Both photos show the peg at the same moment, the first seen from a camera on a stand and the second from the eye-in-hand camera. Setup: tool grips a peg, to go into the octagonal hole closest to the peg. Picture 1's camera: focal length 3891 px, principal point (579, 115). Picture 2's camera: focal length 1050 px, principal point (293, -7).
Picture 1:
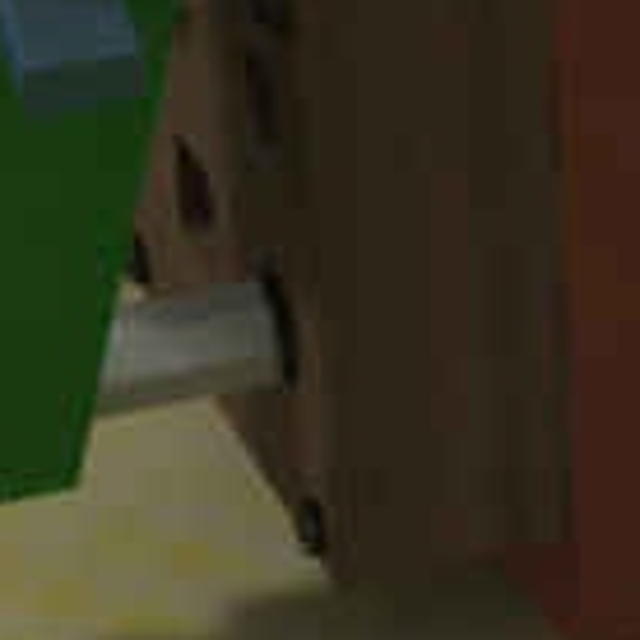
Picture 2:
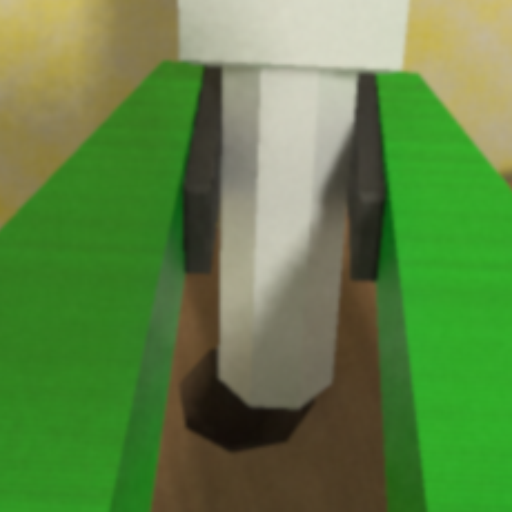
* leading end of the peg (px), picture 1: (266, 330)
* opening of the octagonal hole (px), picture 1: (279, 325)
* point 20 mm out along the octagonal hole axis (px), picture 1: (98, 366)
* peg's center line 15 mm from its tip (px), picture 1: (131, 358)
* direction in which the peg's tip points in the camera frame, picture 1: [0.94, -0.18, 0.28]
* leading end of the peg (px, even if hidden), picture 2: (276, 366)
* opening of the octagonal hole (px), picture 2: (246, 393)
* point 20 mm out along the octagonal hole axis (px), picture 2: (240, 242)
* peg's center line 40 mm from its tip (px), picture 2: (292, 32)
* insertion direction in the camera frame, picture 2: [0.00, 0.88, 0.48]
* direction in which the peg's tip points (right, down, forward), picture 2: [-0.04, 0.88, 0.47]
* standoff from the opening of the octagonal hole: 0.04 cm
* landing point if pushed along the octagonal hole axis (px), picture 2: (276, 369)
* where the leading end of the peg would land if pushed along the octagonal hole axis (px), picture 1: (270, 329)

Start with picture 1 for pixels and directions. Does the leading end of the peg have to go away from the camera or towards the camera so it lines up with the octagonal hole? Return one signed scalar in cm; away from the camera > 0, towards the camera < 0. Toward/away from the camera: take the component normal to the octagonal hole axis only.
-0.43

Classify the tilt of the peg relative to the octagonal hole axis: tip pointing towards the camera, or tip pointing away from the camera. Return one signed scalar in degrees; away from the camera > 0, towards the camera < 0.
-2

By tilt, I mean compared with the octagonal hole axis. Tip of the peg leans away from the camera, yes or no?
No

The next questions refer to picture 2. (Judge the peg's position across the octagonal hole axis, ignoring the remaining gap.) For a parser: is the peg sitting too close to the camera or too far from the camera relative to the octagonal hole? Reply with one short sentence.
It is too far from the camera.

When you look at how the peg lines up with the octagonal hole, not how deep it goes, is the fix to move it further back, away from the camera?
No
